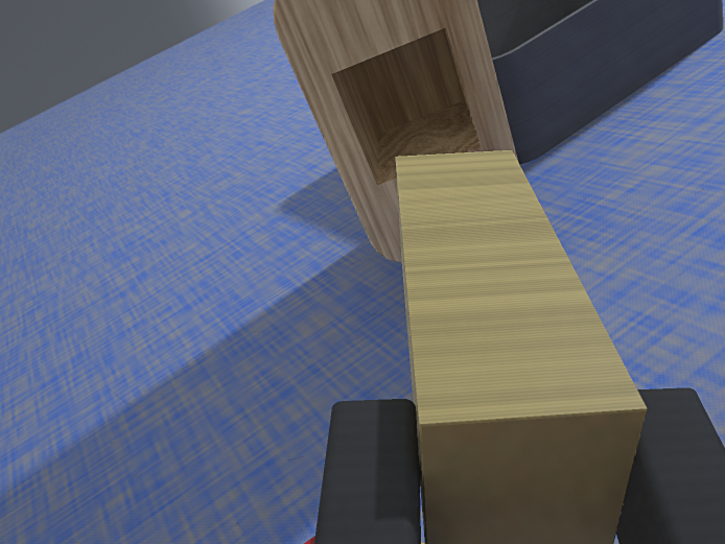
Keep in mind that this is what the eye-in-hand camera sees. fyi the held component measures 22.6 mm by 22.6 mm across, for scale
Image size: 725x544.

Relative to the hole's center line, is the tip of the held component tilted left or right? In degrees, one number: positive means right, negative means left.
-1
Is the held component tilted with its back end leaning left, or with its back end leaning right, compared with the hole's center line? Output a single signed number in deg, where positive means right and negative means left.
1
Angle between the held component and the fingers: 4°
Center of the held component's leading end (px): [453, 209]
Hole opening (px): [409, 112]
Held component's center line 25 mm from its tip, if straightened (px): [465, 269]
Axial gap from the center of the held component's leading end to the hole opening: 41.6 mm
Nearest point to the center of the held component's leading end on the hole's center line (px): [415, 177]
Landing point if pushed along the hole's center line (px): [440, 140]
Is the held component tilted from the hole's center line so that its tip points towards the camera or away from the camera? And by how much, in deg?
1° away
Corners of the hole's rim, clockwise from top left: [331, 74], [445, 27], [480, 147], [377, 185]
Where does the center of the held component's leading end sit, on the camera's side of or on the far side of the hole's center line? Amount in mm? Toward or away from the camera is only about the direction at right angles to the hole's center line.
7.9 mm to the far side
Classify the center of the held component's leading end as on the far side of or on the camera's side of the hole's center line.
Far side
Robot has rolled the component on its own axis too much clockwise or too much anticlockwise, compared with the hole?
clockwise
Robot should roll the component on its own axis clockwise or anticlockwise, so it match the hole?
anticlockwise
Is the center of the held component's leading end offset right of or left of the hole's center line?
Right
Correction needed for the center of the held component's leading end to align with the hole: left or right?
Left
